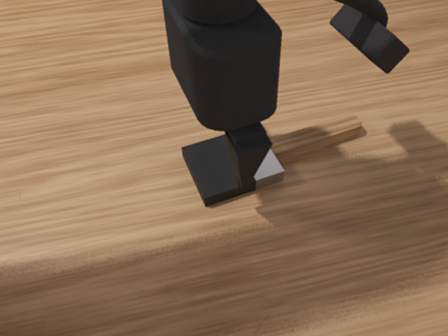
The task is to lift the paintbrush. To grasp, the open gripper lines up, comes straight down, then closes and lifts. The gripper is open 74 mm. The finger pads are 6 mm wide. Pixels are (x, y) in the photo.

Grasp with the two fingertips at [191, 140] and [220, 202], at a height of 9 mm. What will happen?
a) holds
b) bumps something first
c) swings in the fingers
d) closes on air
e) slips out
a
